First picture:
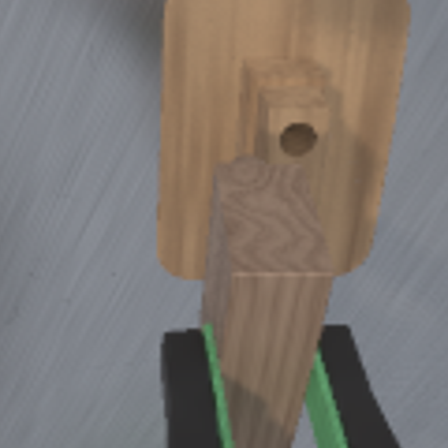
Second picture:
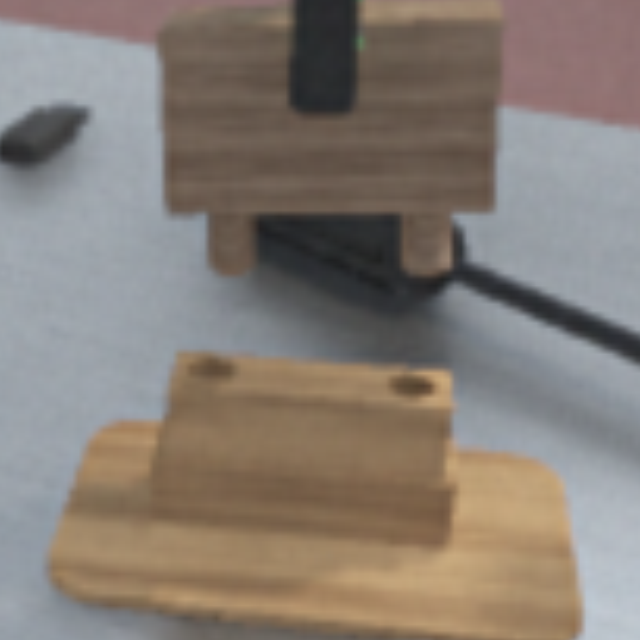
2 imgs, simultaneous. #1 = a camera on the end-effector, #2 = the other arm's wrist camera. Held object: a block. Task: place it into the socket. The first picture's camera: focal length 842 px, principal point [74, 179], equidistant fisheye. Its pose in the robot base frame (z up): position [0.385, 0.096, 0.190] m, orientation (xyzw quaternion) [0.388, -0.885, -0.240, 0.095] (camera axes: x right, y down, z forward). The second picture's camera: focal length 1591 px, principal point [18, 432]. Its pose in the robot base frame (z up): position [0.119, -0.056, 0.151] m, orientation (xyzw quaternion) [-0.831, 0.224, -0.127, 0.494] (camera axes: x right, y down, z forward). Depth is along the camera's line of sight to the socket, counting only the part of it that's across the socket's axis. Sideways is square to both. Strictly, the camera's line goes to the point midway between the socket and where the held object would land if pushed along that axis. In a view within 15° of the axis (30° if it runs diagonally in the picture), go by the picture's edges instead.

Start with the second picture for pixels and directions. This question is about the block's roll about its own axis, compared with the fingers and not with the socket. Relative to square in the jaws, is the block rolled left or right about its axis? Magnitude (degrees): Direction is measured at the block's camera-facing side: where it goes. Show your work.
Across its leading end, its midline runs from [209, 268] to [449, 268]
Square in the fingers, that would run from [209, 268] to [449, 268]
So it's rolled about 0°
Answer: 0°
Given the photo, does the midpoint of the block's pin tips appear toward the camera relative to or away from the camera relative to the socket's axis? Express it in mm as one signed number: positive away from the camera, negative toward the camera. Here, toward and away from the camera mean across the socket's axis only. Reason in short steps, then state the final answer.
The second picture: leading end at [327, 268], socket at [310, 377]
The first picture: leading end at [237, 234], socket at [290, 203]
Let g be the gap along the axis, d the offset away from the second picture's camera, and s the offset to the right in the second picture
s ≈ 1.2 mm
In the second picture it looks 19.0 mm out along the axis: 0.9 g + 0.44 d = 19.0
In the first picture it looks -12.8 mm across the axis (right is positive): -0.92 d + 0.4 s = -12.8
Solving: g = 14.1 mm, d = 14.4 mm
Answer: 14.4
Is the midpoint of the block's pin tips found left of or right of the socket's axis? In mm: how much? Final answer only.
1.2 mm right
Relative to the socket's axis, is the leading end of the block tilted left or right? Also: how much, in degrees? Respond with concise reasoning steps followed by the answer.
Leading end at [327, 268]
20 mm back along its center line: [328, 155]
If it were straight, that would be at [337, 157]
The difference has a component of 9.5 px left
At about 6.09 px/mm, that's 9.5 / 6.09 = 1.6 mm
Its back end leans asin(1.6 / 20) = 5° that way, so its leading end points right
Answer: 5° right
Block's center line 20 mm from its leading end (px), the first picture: [248, 298]
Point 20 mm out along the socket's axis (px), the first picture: [308, 253]
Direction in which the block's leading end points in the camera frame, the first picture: [0.05, -0.57, 0.82]
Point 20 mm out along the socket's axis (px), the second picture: [320, 268]
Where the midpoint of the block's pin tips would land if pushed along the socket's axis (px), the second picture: [321, 341]
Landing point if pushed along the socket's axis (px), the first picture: [228, 200]
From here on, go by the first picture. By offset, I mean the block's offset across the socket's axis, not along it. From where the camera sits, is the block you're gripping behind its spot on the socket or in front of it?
In front
